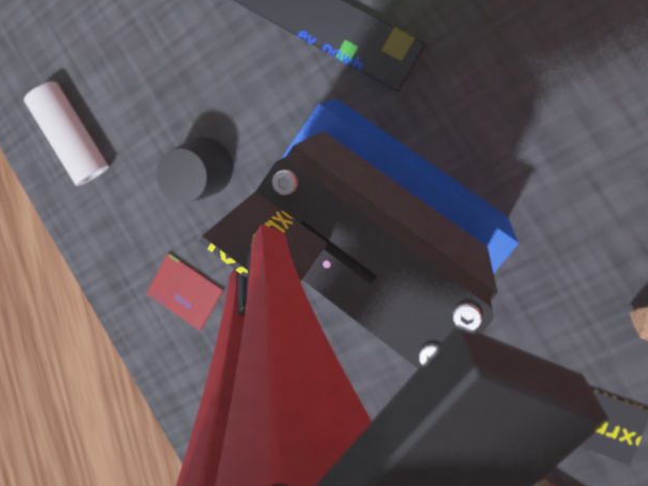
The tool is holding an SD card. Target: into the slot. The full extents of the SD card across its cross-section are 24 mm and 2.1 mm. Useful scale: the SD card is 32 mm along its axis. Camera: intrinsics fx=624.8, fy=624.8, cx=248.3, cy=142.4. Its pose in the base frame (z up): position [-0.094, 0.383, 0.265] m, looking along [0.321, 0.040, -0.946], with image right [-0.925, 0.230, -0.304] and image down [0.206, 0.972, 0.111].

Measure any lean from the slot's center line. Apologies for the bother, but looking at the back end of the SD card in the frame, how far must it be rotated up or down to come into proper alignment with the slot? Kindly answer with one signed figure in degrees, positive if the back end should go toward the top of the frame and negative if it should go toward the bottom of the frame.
+8°
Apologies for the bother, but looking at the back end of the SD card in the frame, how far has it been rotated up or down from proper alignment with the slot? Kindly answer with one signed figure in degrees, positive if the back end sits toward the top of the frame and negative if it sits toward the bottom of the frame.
-8°
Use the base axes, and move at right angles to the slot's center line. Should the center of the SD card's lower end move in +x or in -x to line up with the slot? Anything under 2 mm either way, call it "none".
-x
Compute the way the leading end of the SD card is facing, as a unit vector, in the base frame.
[-0.13, -0.12, -0.98]
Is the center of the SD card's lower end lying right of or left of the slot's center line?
left
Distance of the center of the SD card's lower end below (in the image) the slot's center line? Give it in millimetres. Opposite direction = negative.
-8
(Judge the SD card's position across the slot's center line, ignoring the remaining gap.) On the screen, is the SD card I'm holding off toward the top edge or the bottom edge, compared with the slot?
top
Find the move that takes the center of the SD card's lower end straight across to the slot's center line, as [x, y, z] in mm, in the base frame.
[-10.1, 11.2, 0.0]
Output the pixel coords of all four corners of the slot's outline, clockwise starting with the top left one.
(301, 219), (377, 276), (371, 285), (295, 228)
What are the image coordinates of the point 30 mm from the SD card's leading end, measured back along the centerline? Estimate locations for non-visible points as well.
(245, 266)
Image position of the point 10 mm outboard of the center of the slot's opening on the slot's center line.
(329, 262)
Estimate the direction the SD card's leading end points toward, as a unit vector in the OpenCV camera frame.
[0.39, -0.25, 0.89]
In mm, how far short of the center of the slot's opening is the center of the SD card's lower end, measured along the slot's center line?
2 mm
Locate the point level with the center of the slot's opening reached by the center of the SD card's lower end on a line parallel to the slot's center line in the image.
(291, 217)
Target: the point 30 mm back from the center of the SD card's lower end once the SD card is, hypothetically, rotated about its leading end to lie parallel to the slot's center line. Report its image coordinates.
(257, 249)
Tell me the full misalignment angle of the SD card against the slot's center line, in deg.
10°
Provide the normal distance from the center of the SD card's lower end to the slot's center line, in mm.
15 mm
